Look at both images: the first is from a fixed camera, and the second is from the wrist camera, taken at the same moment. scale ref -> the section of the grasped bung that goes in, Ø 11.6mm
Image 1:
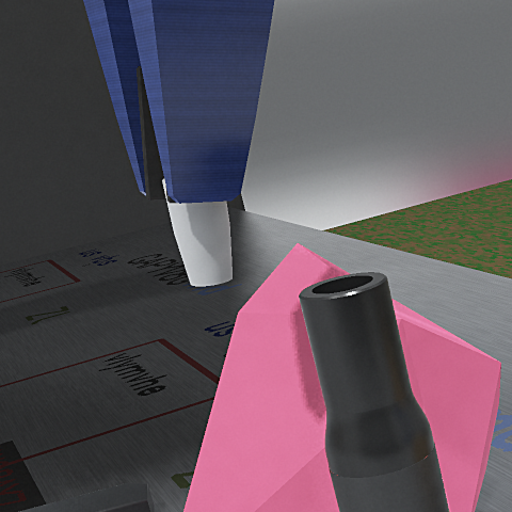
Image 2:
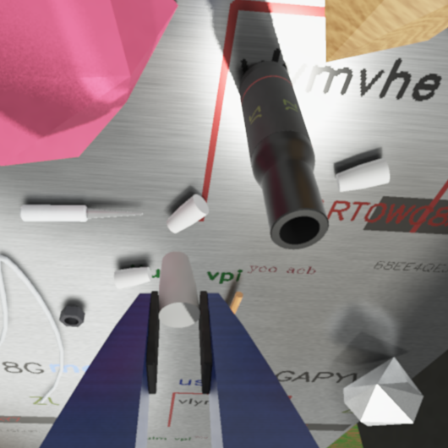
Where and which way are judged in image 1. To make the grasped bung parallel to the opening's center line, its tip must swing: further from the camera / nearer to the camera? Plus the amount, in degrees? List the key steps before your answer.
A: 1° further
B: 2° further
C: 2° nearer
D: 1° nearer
If it were straight, the grasped bung would be seen about 79° from end-on
It's seen about 77° from end-on
Its tail end leans 79 - 77 = 2° nearer to the camera, so its tip points further from the camera
Answer: C
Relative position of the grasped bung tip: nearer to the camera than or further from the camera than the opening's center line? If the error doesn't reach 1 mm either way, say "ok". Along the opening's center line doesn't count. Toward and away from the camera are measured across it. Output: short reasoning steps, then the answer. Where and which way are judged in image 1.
Image 1: tip at [211, 280], opening at [342, 284]
Image 2: tip at [175, 261], opening at [299, 230]
Let g be the gap along the axis, d the offset away from image 1's camera, and s the offset to the right in image 1
s ≈ -25.2 mm
In image 1 it looks 6.7 mm out along the axis: 0.98 g + 0.21 d + 0.01 s = 6.7
In image 2 it looks -39.8 mm across the axis (right is positive): -0.74 d + 0.67 s = -39.8
Solving: g = 0.5 mm, d = 31.0 mm
Answer: Further
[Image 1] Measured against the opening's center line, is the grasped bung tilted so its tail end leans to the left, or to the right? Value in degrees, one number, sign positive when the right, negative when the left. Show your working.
Tip at [211, 280]
10 mm back along its center line: [203, 234]
If it were straight, that would be at [199, 235]
The difference has a component of 3.7 px to the right
At about 4.85 px/mm, that's 3.7 / 4.85 = 0.8 mm
Its tail end leans asin(0.8 / 10) = 5° that way, so its tip points to the left
Answer: 5
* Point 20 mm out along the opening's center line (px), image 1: [319, 182]
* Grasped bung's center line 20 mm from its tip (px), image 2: [179, 309]
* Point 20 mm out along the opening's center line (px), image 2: [312, 282]
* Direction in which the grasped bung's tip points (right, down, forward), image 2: [-0.06, -0.77, 0.64]
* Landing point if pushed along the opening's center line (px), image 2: [175, 259]
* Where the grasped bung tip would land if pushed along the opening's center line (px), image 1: [212, 283]
